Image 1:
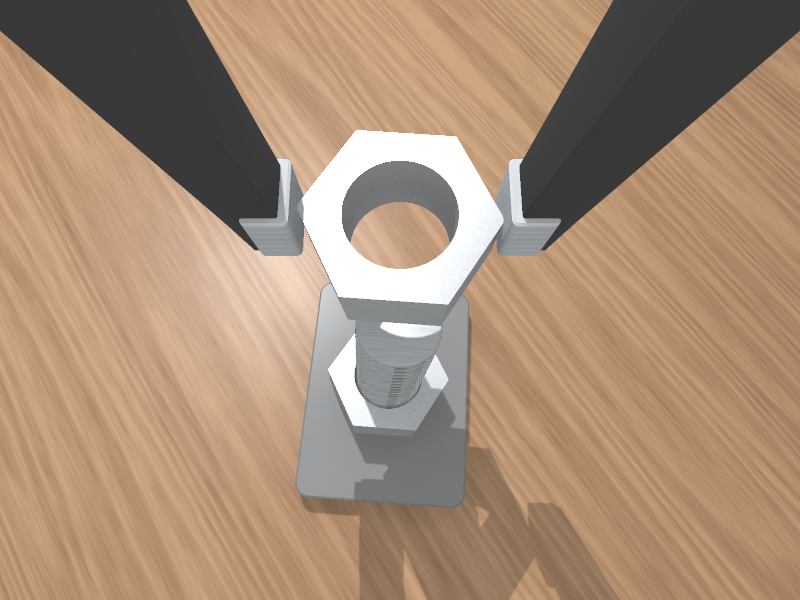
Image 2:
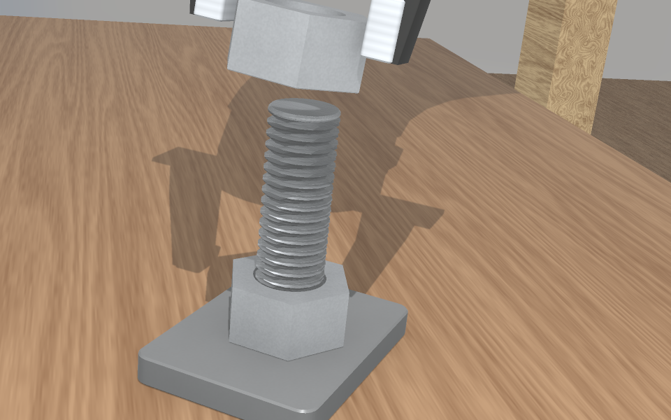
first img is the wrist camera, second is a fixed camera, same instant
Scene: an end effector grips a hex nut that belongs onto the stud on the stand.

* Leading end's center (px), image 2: (291, 75)
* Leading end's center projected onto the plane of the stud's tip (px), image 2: (287, 117)
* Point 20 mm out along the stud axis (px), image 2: (310, 44)
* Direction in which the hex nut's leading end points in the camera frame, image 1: [0.00, 0.26, 0.96]
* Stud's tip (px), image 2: (304, 106)
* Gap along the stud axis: 13.0 mm
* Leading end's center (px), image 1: (400, 247)
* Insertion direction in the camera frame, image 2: [-0.10, 0.93, 0.35]
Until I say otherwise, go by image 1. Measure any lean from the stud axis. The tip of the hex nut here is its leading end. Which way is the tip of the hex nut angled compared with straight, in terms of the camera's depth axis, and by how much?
Away from the camera, 6°
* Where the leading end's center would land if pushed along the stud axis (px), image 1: (396, 269)
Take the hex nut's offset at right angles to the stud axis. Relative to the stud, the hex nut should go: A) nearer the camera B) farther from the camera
A
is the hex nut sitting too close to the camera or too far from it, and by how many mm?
too far from the camera, 15.1 mm
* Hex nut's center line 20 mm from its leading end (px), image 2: (303, 8)
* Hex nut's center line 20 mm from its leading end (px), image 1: (400, 214)
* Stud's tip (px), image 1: (399, 323)
